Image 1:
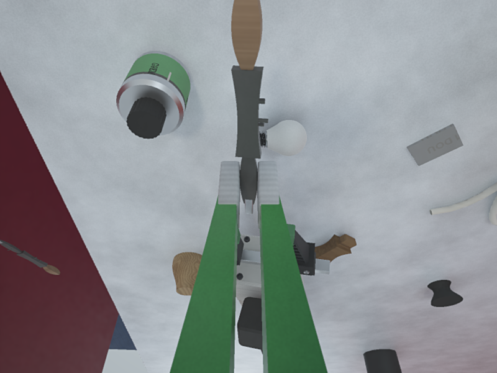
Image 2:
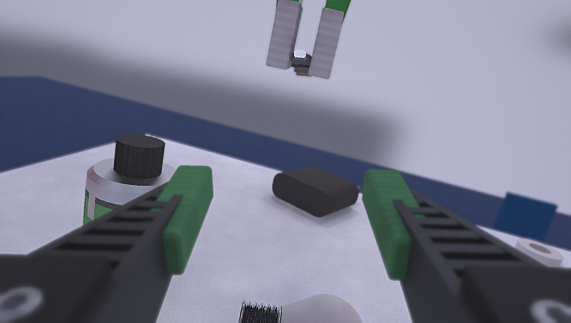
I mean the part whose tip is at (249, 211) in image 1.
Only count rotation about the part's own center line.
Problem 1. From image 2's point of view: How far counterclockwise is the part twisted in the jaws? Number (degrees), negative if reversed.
8
